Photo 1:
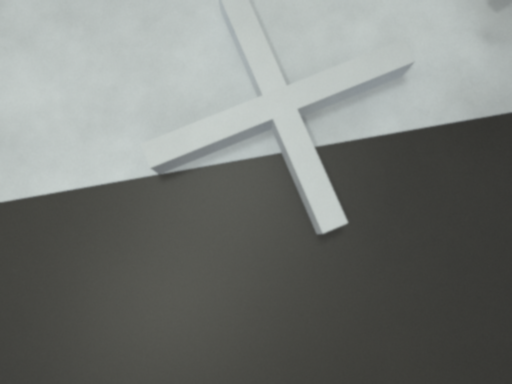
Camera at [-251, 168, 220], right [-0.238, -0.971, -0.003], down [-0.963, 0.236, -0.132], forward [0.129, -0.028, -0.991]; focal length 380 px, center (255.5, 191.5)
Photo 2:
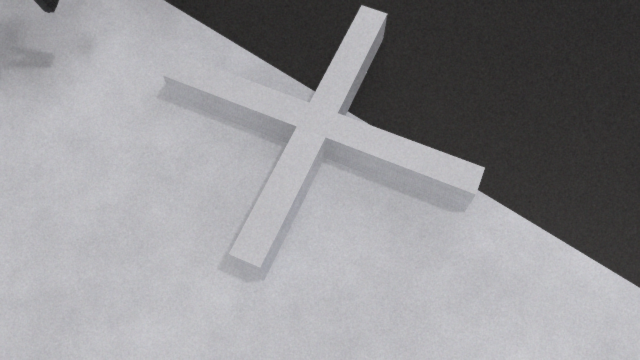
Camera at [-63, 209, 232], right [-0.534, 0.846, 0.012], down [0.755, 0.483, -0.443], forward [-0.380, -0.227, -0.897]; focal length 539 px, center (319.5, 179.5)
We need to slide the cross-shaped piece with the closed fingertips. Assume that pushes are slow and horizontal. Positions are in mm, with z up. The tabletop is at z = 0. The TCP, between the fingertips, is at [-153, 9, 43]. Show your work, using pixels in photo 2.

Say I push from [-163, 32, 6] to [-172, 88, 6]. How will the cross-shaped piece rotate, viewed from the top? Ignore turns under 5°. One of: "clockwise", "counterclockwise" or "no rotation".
Center of mass: [317, 130]
Path: [129, 63] to [225, 100]
The line of the push goes through the center of mass.
That leaves almost no lever to turn it.
Answer: no rotation
